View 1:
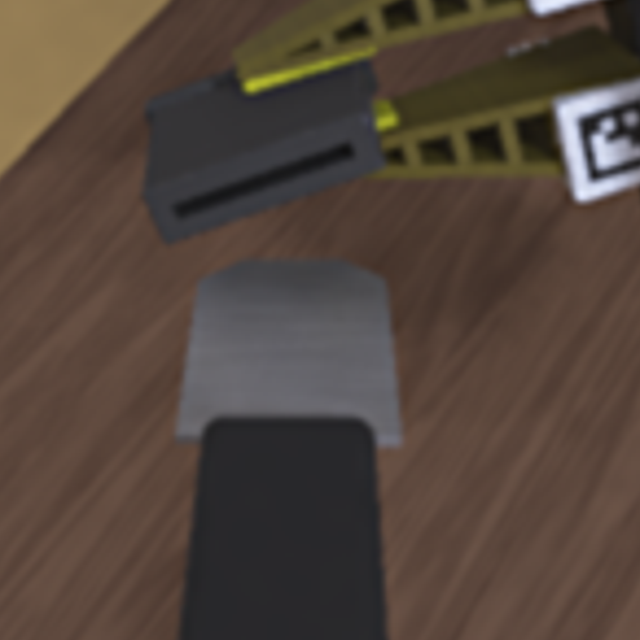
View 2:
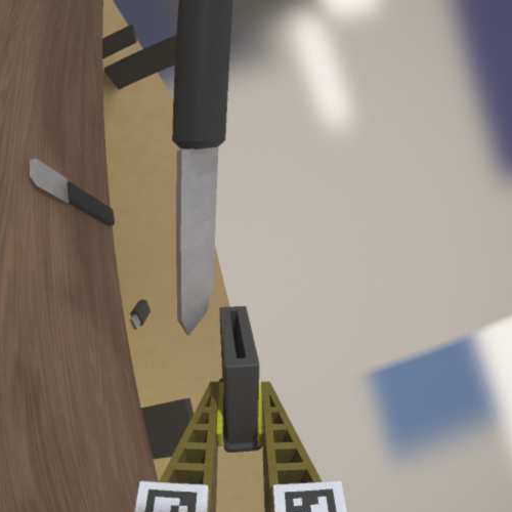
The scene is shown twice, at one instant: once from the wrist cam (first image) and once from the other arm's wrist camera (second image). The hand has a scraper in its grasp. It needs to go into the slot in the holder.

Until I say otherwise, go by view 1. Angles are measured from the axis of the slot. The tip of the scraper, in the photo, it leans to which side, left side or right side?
right

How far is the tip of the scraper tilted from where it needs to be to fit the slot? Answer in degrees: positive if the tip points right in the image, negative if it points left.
+2°

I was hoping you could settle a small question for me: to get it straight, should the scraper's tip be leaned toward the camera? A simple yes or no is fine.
Yes

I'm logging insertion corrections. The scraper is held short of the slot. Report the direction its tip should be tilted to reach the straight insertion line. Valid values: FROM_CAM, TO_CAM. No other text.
TO_CAM

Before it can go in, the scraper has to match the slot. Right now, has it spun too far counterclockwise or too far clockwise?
clockwise

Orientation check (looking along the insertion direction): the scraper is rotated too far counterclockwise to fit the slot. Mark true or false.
False

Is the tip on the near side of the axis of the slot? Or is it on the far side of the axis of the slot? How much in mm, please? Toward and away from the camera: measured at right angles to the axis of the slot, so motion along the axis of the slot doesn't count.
11.6 mm to the far side

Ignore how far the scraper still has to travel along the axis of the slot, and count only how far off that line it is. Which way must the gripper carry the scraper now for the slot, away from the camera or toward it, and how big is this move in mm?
Toward the camera, 11.6 mm.
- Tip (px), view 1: (292, 261)
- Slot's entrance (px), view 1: (262, 181)
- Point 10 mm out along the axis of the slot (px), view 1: (263, 209)
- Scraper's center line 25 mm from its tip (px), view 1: (290, 337)
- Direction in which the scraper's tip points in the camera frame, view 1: [0.03, -0.49, 0.87]
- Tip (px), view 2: (197, 323)
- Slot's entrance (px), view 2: (237, 332)
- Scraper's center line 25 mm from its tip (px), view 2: (197, 246)
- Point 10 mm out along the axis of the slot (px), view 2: (236, 304)
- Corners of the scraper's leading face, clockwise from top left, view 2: (204, 312), (206, 312), (189, 335), (187, 335)
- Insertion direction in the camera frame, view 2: [0.01, 0.91, 0.40]
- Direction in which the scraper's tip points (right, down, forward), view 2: [-0.05, 0.92, 0.39]
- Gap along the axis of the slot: 3.9 mm
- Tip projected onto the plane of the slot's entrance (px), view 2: (198, 334)
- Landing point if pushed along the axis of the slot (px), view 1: (292, 249)

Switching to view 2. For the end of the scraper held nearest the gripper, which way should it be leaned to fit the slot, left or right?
left

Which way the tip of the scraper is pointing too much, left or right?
It points too much to the left.
